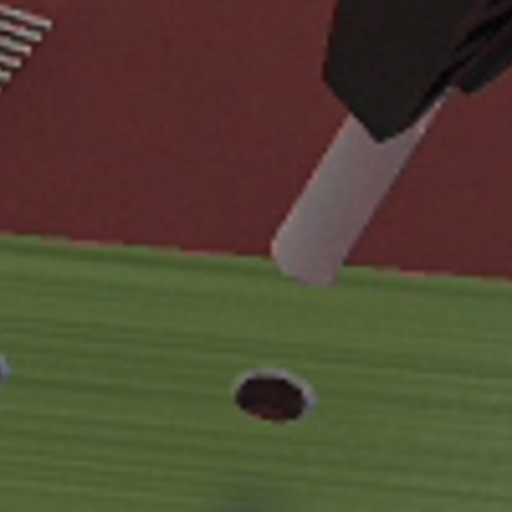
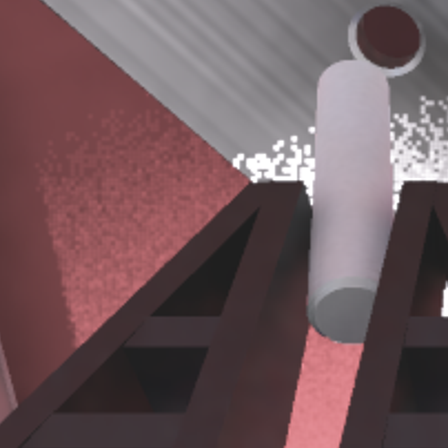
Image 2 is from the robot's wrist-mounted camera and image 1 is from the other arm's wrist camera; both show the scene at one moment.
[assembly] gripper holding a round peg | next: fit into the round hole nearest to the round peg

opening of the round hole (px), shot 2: x=386, y=39
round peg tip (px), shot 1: x=299, y=263
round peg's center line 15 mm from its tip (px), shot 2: x=353, y=194
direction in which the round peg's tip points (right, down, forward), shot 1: [-0.30, 0.65, 0.70]
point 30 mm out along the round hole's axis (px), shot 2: x=302, y=162
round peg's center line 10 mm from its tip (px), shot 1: x=356, y=172
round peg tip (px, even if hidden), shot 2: x=353, y=87
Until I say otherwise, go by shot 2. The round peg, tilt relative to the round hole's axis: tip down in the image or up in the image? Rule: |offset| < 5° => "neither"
up
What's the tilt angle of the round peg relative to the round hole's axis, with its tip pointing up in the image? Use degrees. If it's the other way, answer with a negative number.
12
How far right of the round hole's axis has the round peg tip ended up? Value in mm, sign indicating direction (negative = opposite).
0.0
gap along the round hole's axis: 13.8 mm
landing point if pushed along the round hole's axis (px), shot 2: x=386, y=39
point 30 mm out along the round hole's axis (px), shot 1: x=335, y=99
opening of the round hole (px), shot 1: x=272, y=393
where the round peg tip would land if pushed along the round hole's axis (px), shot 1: x=272, y=393
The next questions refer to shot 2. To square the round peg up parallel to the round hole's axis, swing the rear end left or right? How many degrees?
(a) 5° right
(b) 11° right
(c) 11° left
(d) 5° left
c
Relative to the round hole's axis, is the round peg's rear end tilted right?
yes
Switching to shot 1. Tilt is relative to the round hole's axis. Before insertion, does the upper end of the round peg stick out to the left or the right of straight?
right
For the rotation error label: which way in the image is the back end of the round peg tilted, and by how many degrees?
Right, 16°
